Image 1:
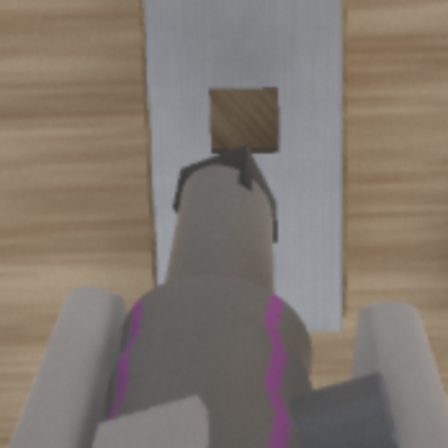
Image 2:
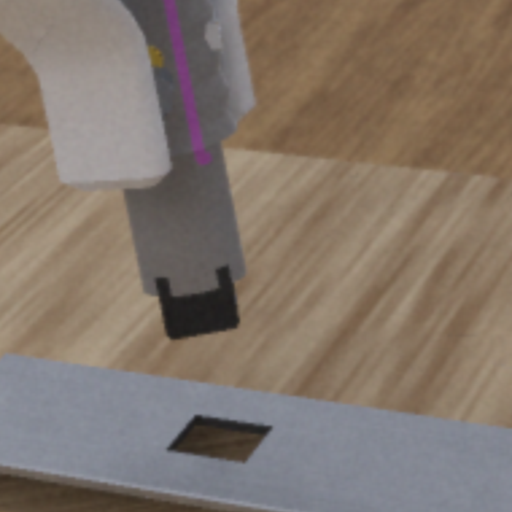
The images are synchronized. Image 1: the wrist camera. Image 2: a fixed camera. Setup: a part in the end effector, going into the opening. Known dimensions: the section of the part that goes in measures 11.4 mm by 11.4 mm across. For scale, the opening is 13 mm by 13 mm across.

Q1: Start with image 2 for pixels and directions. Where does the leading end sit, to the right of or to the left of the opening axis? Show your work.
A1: Leading end at (203, 324), opening at (219, 438)
Gap along the axis ≈ 17.3 mm
Pushed straight in, it lands at (207, 428)
Its miss has a component of 12.3 px to the left
Scale that way ≈ 6.46 px/mm
Offset = 12.3 / 6.46 = 1.9 mm
Answer: Left
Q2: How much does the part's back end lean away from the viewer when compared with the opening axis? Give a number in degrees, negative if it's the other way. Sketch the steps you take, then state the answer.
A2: If it were straight, the part would be seen about 66° from end-on
It's seen about 72° from end-on
Its back end leans 72 - 66 = 6° away from the viewer, so its leading end points toward the viewer
Answer: 6
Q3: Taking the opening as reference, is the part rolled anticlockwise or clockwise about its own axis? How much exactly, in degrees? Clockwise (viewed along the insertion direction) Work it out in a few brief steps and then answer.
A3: Across its leading end, its midline runs from (171, 330) to (235, 318)
Matched to the opening, that would run from (173, 325) to (233, 322)
So it's rolled about 23° anticlockwise
Answer: Anticlockwise, 23°
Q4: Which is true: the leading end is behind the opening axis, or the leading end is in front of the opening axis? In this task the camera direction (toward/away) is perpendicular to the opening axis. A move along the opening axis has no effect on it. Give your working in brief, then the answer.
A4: Image 2: leading end at (203, 324), opening at (219, 438)
Image 1: leading end at (229, 180), opening at (244, 121)
Let g be the gap along the axis, d the offset away from image 2's camera, and s the offset to the right in image 2
s ≈ -1.9 mm
In image 2 it looks 17.1 mm out along the axis: 0.9 g + 0.44 d = 17.1
In image 1 it looks -2.6 mm across the axis (right is positive): -0.93 d - 0.37 s = -2.6
Solving: g = 17.3 mm, d = 3.6 mm
Answer: Behind
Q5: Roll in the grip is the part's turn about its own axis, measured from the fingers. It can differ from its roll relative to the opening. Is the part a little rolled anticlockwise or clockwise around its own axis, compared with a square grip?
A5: Anticlockwise
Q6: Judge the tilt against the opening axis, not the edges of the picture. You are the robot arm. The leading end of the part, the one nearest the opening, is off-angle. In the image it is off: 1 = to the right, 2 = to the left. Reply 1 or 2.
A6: 1
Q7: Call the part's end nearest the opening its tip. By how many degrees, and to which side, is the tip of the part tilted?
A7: 9° to the right
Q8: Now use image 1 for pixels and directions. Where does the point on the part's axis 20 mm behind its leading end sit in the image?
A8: (221, 281)
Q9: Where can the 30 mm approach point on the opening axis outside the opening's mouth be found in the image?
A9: (245, 202)
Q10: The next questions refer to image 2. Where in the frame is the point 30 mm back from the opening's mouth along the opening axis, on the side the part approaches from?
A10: (213, 255)
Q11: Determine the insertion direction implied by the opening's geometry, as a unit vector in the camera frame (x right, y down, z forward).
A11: [0.05, 0.98, 0.21]
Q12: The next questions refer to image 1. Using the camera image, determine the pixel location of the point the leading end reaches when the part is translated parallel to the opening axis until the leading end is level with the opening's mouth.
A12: (231, 136)
